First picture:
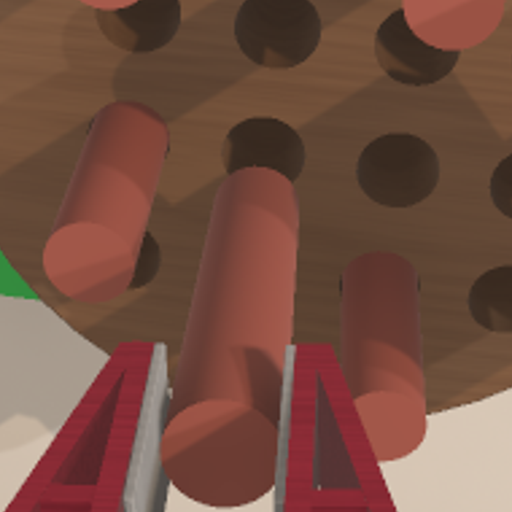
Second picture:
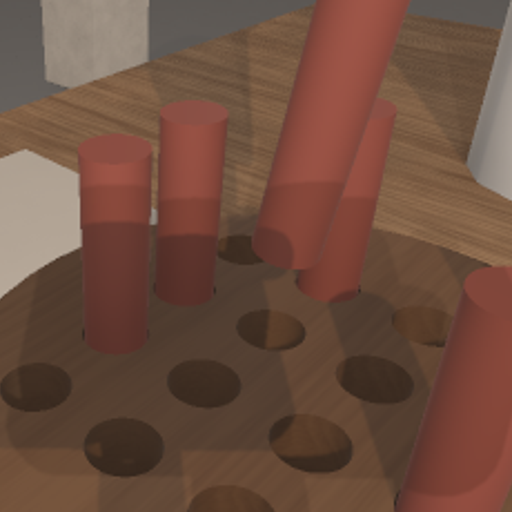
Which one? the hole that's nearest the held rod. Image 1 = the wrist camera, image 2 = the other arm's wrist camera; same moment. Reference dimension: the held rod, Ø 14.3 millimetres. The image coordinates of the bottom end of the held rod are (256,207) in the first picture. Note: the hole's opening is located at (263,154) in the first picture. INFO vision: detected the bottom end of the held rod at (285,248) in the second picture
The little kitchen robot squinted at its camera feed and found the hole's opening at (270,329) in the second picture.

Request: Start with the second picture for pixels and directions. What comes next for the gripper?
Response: Tilt the held rod's back end 7° left and 4° farther from the camera, pivoting on its leading end. Shift the held rod 0.7 mm left. Then slide it straight in.
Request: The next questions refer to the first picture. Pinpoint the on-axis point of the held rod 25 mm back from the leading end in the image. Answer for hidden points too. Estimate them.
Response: (248,263)
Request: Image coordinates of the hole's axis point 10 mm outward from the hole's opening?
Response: (259,180)
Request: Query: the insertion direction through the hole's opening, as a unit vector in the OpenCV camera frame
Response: [0.00, -0.41, 0.91]
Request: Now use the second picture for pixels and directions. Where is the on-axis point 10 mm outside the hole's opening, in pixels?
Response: (275,292)
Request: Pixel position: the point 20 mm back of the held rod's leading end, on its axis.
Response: (311,164)
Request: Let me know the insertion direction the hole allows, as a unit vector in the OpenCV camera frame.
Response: [0.04, 0.83, 0.56]
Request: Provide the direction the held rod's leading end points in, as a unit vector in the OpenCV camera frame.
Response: [-0.06, 0.76, 0.64]
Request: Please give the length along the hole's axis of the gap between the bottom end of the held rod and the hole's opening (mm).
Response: 21.6
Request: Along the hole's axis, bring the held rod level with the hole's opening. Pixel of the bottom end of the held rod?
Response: (273,331)
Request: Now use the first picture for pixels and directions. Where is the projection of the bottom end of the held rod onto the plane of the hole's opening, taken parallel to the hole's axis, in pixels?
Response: (264,150)
